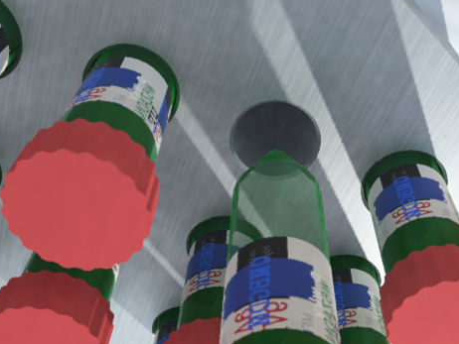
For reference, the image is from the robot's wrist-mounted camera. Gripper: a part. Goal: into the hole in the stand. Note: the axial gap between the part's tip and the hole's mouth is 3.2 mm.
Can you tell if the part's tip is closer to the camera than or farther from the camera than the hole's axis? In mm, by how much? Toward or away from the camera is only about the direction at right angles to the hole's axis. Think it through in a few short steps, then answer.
Leading end at (276,158), hole at (275,142)
Gap along the axis ≈ 3.2 mm
Pushed straight in, it lands at (276,153)
Its miss has a component of 11.2 px farther from the camera
Scale that way ≈ 2.81 px/mm
Offset = 11.2 / 2.81 = 4.0 mm
Answer: farther, 4.0 mm
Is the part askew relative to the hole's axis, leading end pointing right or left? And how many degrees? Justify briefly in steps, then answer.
Leading end at (276,158)
50 mm back along its center line: (278,261)
If it were straight, that would be at (278,261)
The difference has a component of 0.0 px right
At about 4.1 px/mm, that's 0.0 / 4.1 = 0.0 mm
Its rear end leans asin(0.0 / 50) = 0° that way
Answer: 0°
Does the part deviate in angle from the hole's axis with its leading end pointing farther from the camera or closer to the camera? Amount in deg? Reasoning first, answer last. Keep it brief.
If it were straight, the part would be seen about 30° from end-on
It's seen about 30° from end-on
Its rear end leans 30 - 30 = 0°
Answer: 0°
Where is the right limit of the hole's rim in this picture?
(317,141)
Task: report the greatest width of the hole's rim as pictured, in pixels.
84 px
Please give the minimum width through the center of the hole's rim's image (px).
74 px
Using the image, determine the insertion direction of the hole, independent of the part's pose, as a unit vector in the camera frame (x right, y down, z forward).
[0.00, -0.60, 0.80]
